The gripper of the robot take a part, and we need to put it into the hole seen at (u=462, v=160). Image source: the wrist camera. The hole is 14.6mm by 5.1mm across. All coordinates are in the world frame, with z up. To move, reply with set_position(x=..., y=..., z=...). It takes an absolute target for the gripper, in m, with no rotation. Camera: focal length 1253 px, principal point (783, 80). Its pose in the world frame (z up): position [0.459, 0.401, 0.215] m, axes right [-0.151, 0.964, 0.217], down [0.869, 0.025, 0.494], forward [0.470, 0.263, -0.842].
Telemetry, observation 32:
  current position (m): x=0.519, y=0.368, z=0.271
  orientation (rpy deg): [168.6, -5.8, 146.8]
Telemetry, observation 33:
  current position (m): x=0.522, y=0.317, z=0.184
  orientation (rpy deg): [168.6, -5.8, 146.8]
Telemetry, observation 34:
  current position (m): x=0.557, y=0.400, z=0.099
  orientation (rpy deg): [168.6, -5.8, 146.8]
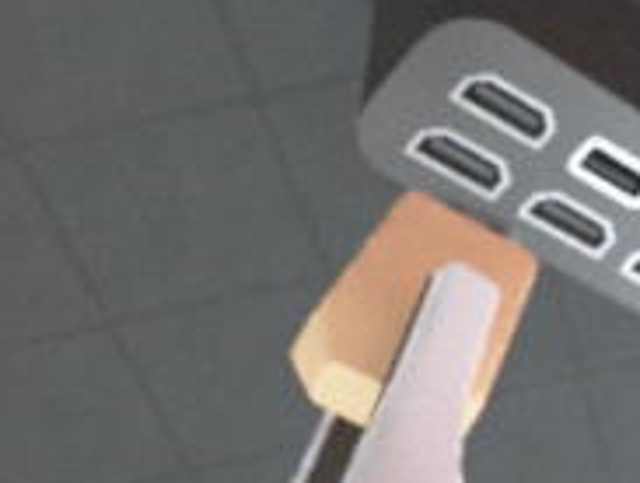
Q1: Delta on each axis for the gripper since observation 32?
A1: x=0.038, y=0.032, z=-0.172

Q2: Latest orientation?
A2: [168.6, -5.8, 146.8]

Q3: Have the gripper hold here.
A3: set_position(x=0.557, y=0.400, z=0.099)

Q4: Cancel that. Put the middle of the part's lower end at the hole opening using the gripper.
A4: set_position(x=0.561, y=0.398, z=0.078)
